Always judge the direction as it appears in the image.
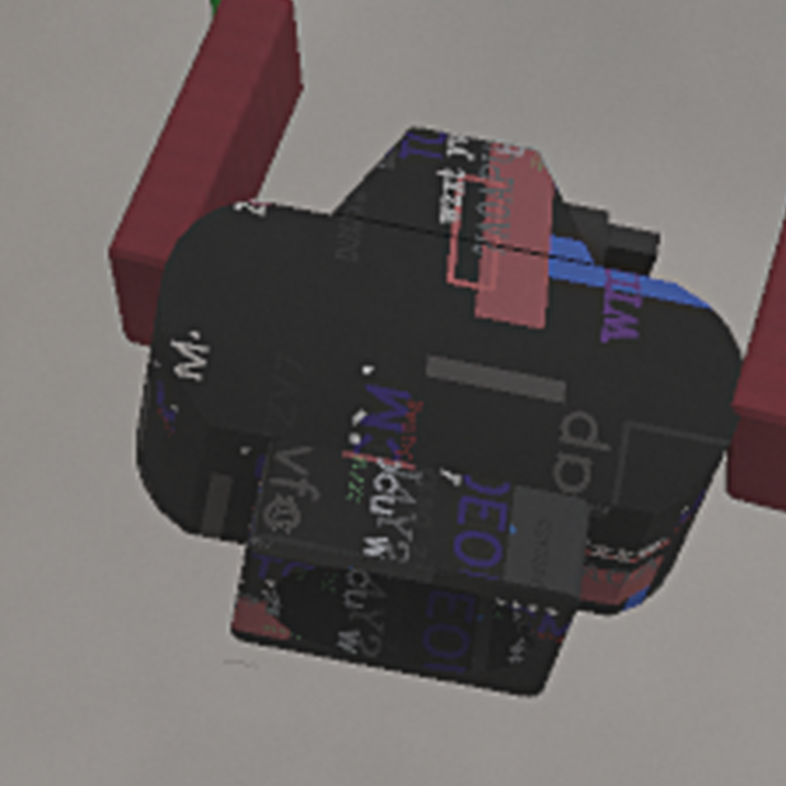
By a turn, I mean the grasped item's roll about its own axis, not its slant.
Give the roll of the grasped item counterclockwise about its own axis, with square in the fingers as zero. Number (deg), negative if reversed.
-11
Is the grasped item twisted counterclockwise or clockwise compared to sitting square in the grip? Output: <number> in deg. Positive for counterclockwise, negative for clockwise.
-11
